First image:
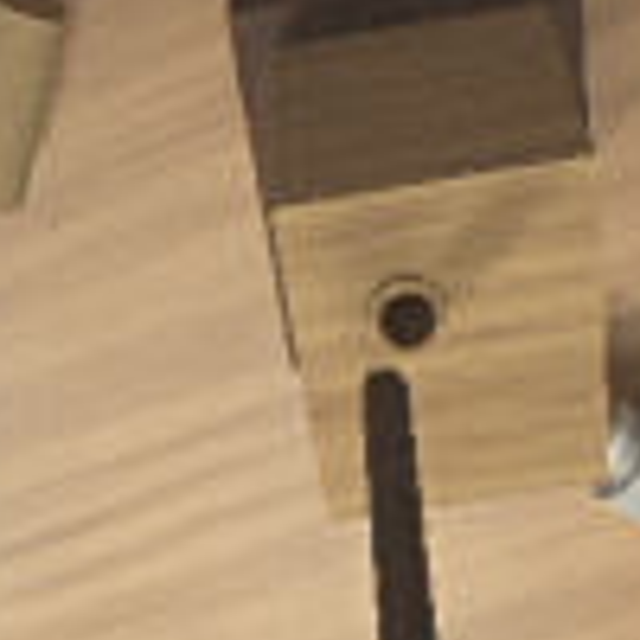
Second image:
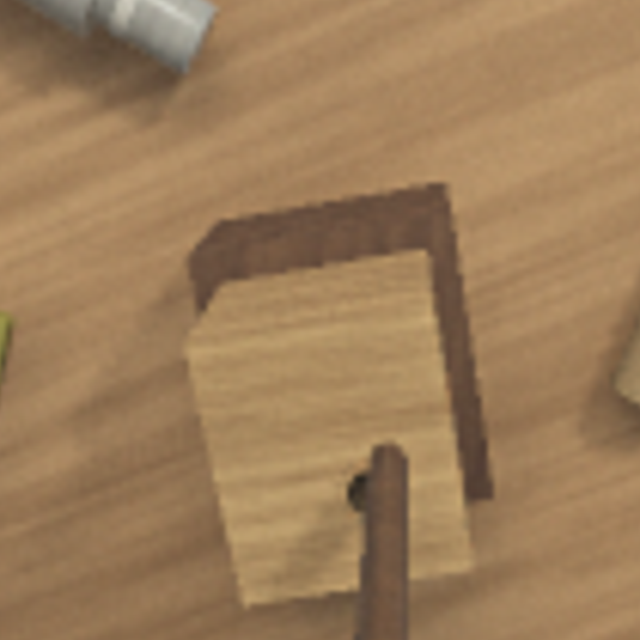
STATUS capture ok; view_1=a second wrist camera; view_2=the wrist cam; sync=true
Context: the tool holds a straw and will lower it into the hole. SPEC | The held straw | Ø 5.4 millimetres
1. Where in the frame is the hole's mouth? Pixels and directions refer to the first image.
(407, 320)
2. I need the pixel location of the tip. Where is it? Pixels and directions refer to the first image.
(384, 389)
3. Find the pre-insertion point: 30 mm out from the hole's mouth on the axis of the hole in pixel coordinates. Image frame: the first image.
(425, 463)
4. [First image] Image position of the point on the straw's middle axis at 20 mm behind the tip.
(393, 486)
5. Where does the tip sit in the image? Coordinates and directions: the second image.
(388, 461)
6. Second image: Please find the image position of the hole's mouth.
(370, 494)
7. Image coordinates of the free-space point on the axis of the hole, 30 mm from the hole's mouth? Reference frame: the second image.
(365, 564)
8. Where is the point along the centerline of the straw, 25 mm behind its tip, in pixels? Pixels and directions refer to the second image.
(386, 516)
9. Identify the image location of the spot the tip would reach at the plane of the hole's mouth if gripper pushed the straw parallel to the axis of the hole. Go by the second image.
(388, 453)
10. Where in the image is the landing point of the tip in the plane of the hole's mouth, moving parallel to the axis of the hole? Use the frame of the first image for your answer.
(382, 370)
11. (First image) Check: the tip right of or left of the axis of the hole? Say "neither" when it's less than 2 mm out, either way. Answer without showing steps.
Left
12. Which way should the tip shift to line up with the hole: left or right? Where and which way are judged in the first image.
Right
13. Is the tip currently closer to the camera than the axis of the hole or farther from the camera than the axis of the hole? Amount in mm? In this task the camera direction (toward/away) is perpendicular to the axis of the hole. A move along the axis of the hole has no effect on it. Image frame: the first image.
6 mm farther
